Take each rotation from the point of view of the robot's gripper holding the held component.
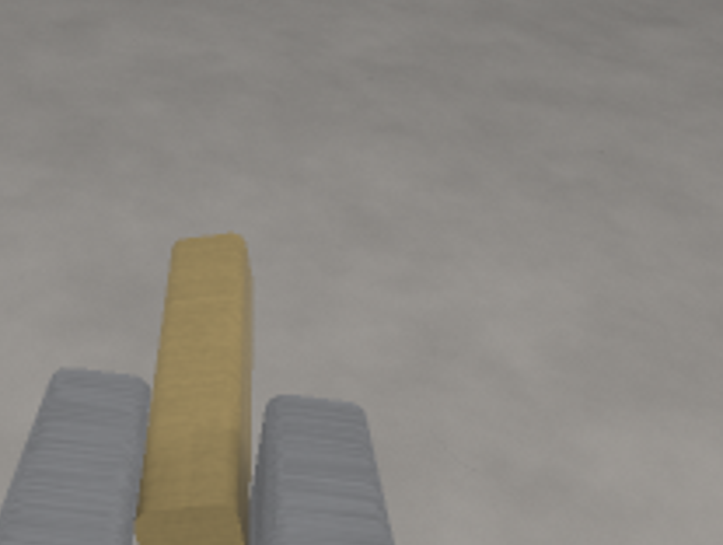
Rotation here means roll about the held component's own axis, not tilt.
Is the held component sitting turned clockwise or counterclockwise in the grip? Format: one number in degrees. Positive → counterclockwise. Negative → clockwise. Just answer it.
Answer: 16
